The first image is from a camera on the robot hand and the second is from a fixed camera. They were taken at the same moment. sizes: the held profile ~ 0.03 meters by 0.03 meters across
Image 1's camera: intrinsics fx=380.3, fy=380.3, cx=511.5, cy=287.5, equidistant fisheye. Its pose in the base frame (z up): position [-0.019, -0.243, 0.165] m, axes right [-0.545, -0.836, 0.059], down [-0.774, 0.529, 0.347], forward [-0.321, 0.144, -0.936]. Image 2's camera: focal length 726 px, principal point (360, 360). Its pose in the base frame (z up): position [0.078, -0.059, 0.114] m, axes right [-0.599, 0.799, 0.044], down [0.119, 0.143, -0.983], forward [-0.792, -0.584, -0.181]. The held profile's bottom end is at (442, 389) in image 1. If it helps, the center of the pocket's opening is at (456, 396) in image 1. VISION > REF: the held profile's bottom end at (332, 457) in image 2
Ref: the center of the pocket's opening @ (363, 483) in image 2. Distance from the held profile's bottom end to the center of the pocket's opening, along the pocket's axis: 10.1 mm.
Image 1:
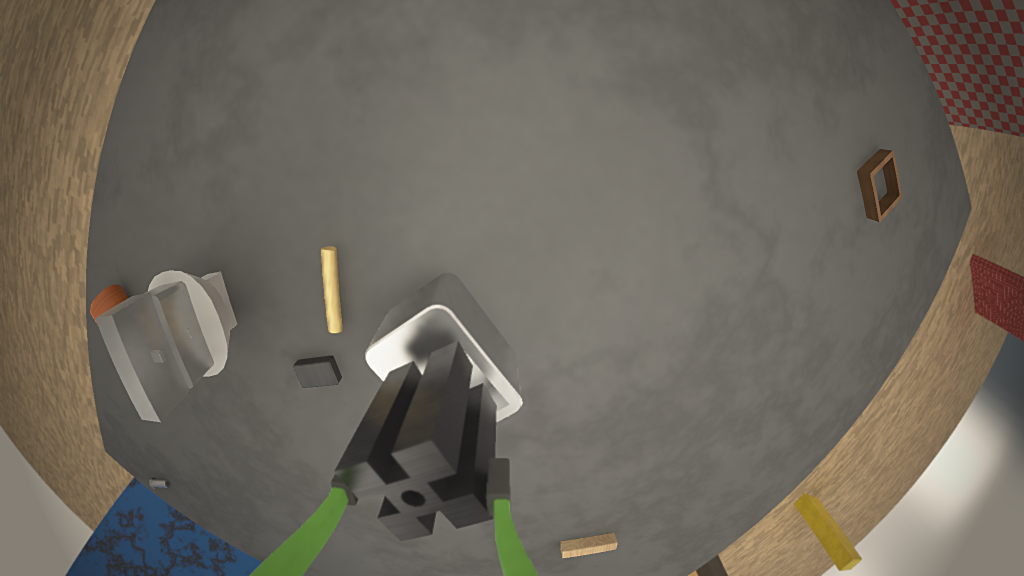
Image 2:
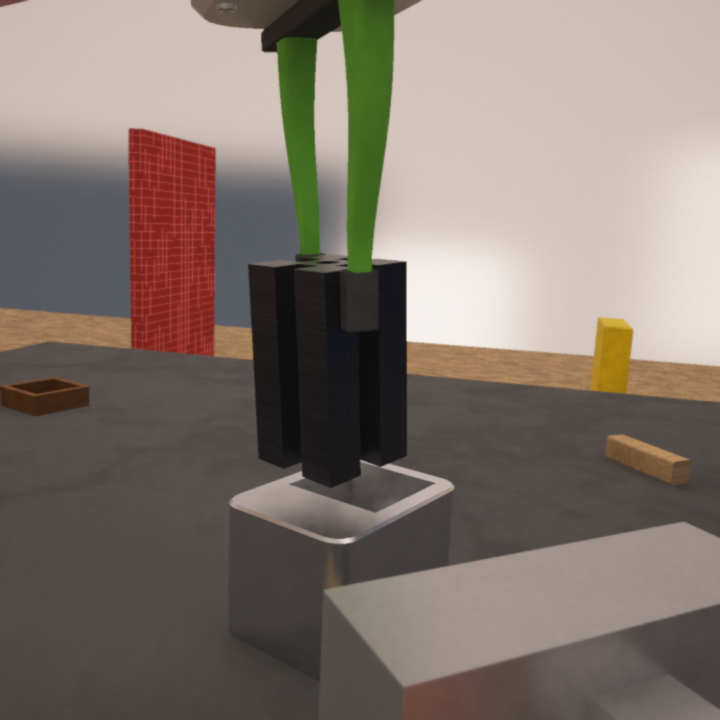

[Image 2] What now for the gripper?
Swing the held profile's tail end 3° right and 4° farther from the camera, pivoting on its tip. Turn it 8° counterclockwise, as seen from its tail end. Shift the held profile 9 mm right and 7 mm farther from the camera. Then slide it straight in.
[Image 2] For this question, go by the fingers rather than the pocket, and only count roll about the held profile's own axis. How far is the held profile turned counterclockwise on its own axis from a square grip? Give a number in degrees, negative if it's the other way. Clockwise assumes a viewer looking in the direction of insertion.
26
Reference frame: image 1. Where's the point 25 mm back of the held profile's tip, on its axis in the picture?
(431, 429)
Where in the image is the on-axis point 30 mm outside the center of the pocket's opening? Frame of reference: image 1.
(451, 447)
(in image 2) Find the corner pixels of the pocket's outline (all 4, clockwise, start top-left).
(288, 484), (353, 459), (436, 483), (375, 512)
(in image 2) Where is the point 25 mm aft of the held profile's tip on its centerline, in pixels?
(330, 372)
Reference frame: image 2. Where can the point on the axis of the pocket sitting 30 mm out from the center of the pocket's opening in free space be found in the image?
(368, 385)
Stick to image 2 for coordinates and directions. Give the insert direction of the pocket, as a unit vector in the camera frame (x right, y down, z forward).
[-0.04, 0.98, 0.18]
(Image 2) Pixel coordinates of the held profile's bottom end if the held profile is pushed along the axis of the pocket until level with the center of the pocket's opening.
(331, 491)
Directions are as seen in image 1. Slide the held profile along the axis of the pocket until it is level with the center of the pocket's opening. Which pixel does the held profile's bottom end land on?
(445, 374)
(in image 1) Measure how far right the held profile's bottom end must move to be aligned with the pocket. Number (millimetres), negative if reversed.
6
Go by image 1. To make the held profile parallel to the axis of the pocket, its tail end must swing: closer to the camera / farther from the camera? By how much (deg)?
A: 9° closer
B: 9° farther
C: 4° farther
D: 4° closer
C
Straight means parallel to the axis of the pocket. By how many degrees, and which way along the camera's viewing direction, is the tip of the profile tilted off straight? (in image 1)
4° away from the camera
